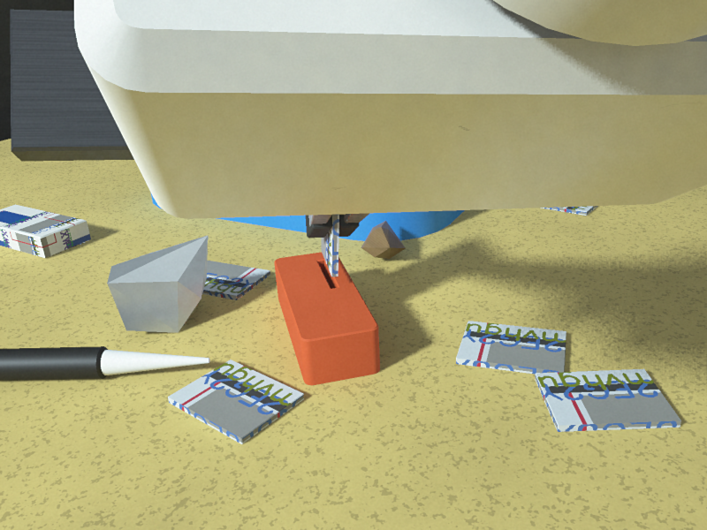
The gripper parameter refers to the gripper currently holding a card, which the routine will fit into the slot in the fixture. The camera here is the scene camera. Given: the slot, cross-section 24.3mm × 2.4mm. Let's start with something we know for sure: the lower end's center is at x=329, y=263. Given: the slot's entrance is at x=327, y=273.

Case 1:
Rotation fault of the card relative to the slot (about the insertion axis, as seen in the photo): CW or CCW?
CW
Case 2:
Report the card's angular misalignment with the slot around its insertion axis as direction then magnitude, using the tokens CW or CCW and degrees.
CW 3
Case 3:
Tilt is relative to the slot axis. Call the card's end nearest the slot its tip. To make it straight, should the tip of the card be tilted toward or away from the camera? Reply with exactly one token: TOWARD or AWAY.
AWAY
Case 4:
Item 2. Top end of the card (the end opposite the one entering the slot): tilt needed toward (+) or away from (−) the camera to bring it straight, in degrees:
2°
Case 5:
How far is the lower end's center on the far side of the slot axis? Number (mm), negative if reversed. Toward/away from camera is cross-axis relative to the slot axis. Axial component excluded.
-2
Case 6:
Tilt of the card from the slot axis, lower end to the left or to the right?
left
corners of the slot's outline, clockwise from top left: x=317, y=260, x=324, y=259, x=338, y=287, x=331, y=288
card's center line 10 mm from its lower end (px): x=329, y=236
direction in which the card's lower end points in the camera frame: [-0.03, 0.92, 0.39]
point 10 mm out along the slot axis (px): x=325, y=247
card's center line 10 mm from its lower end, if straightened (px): x=327, y=236
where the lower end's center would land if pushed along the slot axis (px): x=330, y=275
